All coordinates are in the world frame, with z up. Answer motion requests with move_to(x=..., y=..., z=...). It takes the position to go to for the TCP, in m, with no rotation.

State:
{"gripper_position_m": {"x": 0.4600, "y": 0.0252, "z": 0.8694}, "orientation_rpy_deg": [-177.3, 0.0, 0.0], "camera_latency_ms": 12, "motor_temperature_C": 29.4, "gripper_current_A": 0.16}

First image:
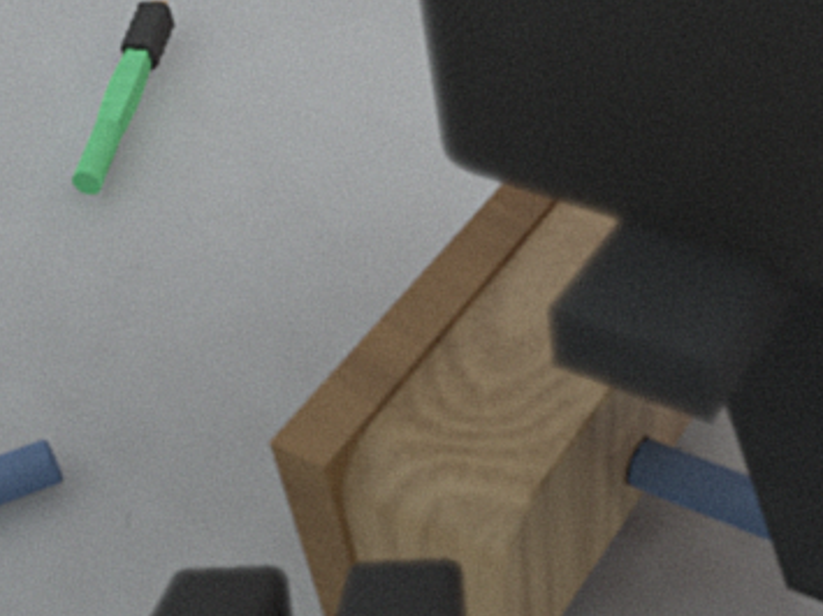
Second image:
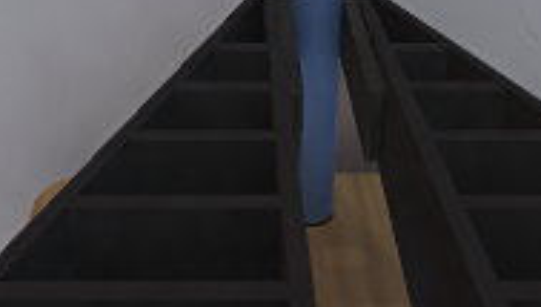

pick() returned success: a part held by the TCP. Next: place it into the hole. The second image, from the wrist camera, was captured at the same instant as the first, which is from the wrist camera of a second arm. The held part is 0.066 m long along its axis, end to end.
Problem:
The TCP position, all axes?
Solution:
{"x": 0.4600, "y": 0.0252, "z": 0.8694}
